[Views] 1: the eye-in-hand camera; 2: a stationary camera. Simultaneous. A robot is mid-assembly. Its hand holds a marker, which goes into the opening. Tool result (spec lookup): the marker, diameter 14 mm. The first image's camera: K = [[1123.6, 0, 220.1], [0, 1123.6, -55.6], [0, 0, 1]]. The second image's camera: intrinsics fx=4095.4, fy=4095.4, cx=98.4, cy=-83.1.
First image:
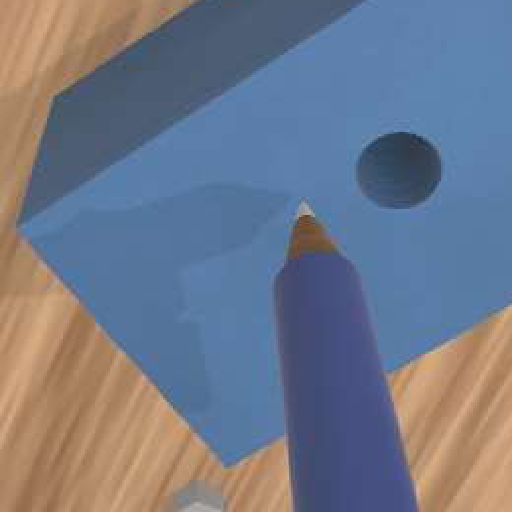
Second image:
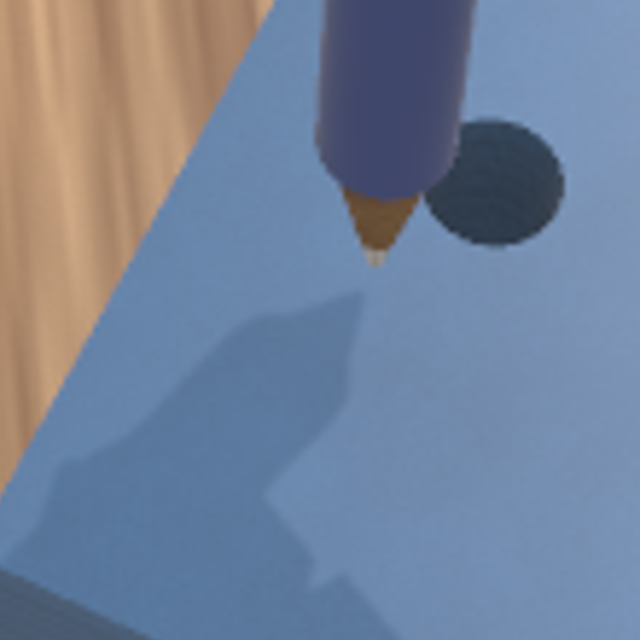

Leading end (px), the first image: (303, 206)
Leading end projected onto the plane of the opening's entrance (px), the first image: (301, 192)
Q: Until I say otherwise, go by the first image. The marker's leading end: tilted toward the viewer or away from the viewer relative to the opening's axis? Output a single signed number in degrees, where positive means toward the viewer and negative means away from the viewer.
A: -2
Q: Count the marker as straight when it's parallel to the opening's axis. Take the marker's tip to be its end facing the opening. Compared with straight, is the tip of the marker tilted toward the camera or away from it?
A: The tip is tilted 2° away from the camera.
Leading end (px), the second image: (374, 261)
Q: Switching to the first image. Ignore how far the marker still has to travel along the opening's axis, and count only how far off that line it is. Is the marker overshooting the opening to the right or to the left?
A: left
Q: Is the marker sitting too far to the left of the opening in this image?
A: Yes
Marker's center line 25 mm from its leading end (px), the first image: (317, 290)
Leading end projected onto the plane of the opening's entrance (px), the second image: (372, 281)
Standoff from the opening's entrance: 0.0046 m
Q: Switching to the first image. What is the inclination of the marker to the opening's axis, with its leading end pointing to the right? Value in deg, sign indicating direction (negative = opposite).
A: -1
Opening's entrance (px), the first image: (399, 170)
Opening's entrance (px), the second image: (492, 182)
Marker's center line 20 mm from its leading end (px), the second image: (384, 165)
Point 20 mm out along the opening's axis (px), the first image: (419, 235)
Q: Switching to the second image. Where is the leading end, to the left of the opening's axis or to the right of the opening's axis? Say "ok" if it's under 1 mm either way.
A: Left
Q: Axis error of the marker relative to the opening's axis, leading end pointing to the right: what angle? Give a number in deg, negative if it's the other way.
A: +1
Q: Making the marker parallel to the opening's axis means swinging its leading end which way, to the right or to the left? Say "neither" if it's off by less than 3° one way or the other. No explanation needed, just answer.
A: neither
